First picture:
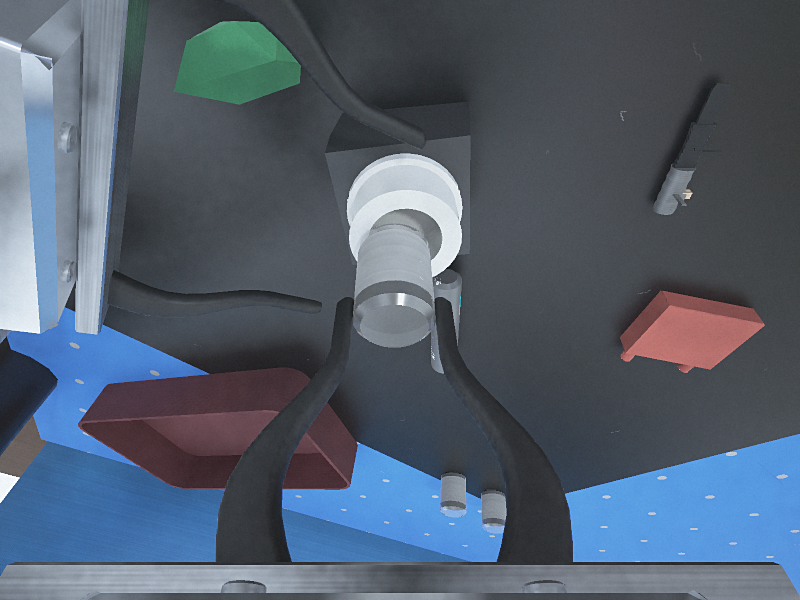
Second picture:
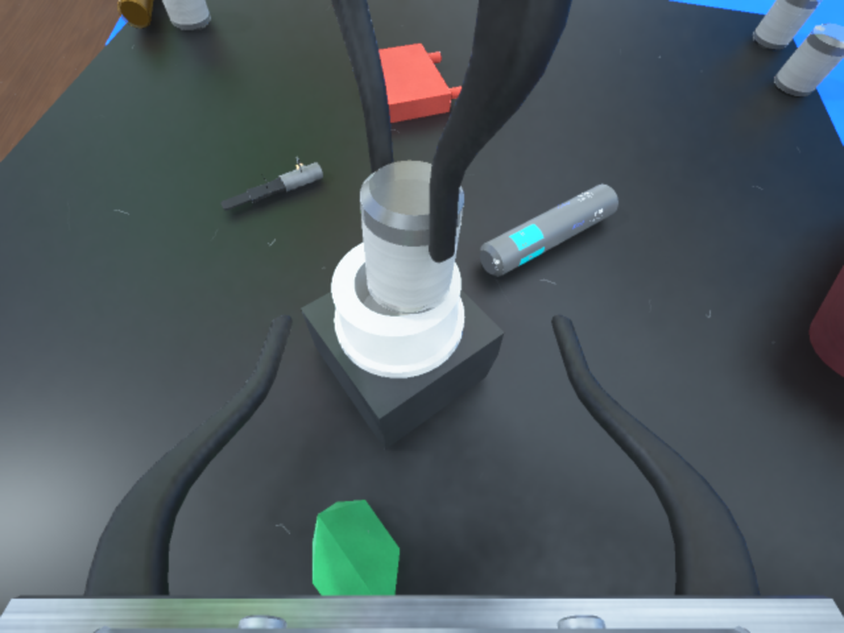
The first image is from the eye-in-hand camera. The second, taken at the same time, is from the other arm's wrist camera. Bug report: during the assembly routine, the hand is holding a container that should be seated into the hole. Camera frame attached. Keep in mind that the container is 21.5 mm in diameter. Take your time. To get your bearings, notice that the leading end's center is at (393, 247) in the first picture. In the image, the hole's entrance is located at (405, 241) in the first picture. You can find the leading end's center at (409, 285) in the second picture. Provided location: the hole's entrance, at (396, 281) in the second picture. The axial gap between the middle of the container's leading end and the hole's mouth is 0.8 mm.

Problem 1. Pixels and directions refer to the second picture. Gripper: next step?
Swing the container's rear end 4 deg left, pivoting on its leading end. Shift the container 3.2 mm left and 2.4 mm away from the camera. Then push it straight in.
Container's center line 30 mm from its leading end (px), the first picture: (394, 324)
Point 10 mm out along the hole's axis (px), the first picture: (406, 261)
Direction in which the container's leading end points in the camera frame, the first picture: [0.00, -0.74, 0.68]
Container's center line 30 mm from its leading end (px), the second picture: (412, 190)
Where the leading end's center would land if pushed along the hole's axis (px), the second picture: (409, 287)
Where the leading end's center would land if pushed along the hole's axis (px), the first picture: (393, 246)
